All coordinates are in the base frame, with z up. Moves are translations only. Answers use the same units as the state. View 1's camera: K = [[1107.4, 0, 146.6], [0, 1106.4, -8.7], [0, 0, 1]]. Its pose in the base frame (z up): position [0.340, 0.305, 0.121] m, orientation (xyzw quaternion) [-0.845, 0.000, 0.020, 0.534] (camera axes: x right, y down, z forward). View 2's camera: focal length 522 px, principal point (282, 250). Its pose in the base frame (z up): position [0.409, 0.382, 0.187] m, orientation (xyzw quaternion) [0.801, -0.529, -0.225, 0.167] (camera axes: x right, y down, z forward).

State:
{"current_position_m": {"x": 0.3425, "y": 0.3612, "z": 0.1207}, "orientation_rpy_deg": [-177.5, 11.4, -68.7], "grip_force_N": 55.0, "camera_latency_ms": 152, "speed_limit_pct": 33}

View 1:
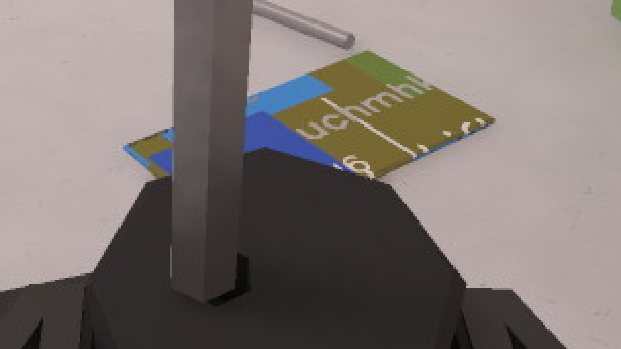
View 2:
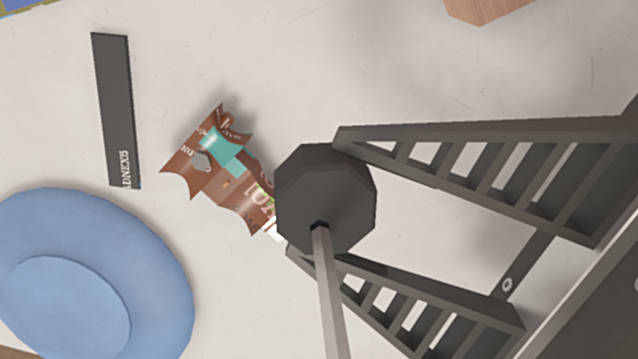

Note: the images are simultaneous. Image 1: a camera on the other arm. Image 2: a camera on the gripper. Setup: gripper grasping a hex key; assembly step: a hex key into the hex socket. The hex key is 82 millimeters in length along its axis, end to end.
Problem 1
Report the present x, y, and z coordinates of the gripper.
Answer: {"x": 0.3425, "y": 0.3612, "z": 0.1207}

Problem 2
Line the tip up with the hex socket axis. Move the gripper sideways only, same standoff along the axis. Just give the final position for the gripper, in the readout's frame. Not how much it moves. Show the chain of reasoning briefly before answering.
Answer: Now at {"x": 0.3425, "y": 0.3612, "z": 0.1207}
Move by {"x": 0.0010, "y": 0.0006, "z": 0.0001}
x: 0.3425 + 0.0010 = 0.3435
y: 0.3612 + 0.0006 = 0.3618
z: 0.1207 + 0.0001 = 0.1208
Answer: {"x": 0.3435, "y": 0.3618, "z": 0.1208}
